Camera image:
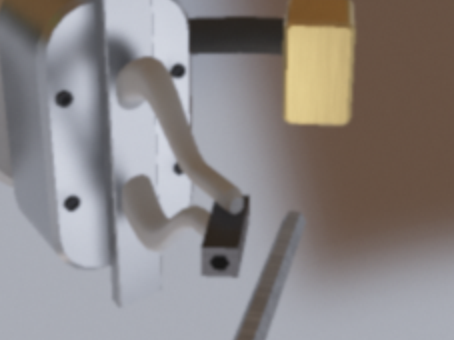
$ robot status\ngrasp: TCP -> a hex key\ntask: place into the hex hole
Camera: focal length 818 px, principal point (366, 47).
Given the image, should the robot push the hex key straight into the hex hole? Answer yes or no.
No. Tilt the hex key's rear end 7 degrees right and 8 degrees to the far side, pivoting on its tip. Move the hex key 14.0 mm left and 31.6 mm to the far side. Then guide it straight in.
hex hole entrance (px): (219, 262)
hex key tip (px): (294, 220)
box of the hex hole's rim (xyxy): [209, 254, 229, 270]
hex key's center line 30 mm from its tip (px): (265, 298)
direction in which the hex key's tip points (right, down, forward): [0.07, -0.21, 0.98]
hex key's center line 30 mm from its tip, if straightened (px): (283, 326)
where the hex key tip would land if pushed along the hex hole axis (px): (301, 156)
